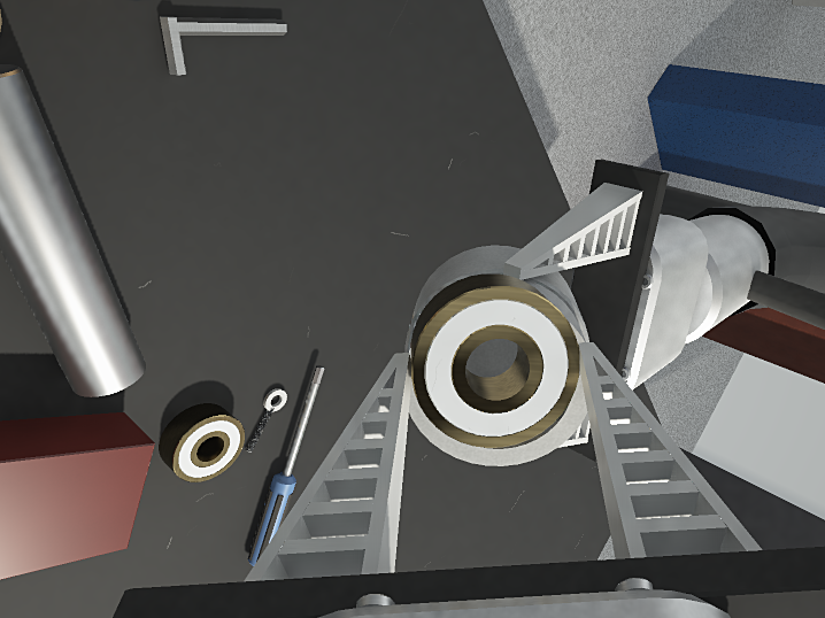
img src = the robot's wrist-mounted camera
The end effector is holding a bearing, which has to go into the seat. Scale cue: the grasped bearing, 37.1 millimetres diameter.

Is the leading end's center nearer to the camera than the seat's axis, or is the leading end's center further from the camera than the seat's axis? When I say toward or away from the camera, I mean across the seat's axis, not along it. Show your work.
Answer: Leading end at [488, 349], seat at [499, 385]
Gap along the axis ≈ 3.5 mm
Pushed straight in, it lands at [488, 343]
Its miss has a component of 42.5 px nearer to the camera
Scale that way ≈ 3.61 px/mm
Offset = 42.5 / 3.61 = 11.8 mm
=> nearer

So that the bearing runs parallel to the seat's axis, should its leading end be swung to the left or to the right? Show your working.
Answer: Leading end at [488, 349]
10 mm back along its center line: [494, 363]
If it were straight, that would be at [489, 368]
The difference has a component of 6.0 px to the right
At about 4.47 px/mm, that's 6.0 / 4.47 = 1.3 mm
Its back end leans asin(1.3 / 10) = 7° that way, so its leading end points to the left
=> right

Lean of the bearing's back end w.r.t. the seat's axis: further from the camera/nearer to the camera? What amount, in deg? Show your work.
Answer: Leading end at [488, 349]
10 mm back along its center line: [494, 363]
If it were straight, that would be at [489, 368]
The difference has a component of 4.9 px nearer to the camera
At about 4.01 px/mm, that's 4.9 / 4.01 = 1.2 mm
Its back end leans asin(1.2 / 10) = 7° that way, so its leading end points further from the camera
=> nearer, 7°

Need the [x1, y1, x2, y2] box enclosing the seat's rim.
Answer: [424, 316, 573, 449]

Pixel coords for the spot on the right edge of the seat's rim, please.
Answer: [573, 383]

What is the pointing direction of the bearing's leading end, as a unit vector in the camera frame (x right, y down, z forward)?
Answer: [-0.16, -0.23, 0.96]

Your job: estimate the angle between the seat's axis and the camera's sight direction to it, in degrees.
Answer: 28°

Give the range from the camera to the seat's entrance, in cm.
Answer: 15.2 cm
